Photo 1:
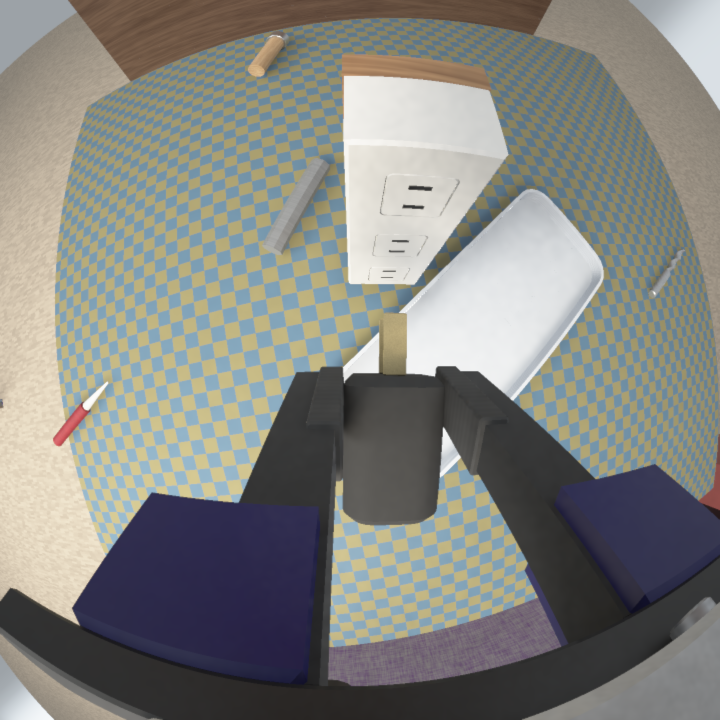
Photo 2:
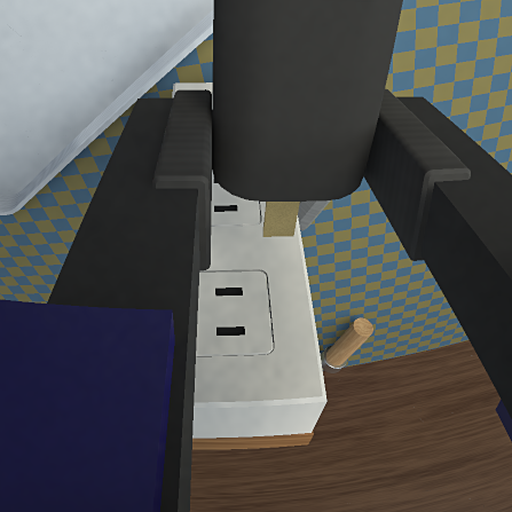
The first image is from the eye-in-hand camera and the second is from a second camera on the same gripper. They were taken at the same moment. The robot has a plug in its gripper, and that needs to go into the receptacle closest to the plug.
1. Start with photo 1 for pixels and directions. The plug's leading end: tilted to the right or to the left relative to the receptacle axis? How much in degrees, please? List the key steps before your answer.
Leading end at (392, 316)
50 mm back along its center line: (387, 481)
If it were straight, that would be at (391, 483)
The difference has a component of 4.2 px to the left
At about 3.27 px/mm, that's 4.2 / 3.27 = 1.3 mm
Its rear end leans asin(1.3 / 50) = 1° that way, so its leading end points to the right
Answer: right, 1°
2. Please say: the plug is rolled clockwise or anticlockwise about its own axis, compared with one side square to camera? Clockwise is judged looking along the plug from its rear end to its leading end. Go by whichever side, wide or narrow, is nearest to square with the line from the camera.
clockwise
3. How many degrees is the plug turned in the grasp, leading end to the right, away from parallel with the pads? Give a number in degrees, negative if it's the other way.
+1
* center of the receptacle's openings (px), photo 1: (416, 198)
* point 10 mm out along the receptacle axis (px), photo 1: (418, 224)
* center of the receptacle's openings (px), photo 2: (229, 310)
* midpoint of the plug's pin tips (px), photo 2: (275, 212)
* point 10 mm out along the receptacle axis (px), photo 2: (230, 291)
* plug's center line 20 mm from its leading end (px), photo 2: (284, 140)
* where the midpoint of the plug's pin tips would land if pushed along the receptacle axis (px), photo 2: (264, 307)
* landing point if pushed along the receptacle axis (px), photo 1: (387, 197)
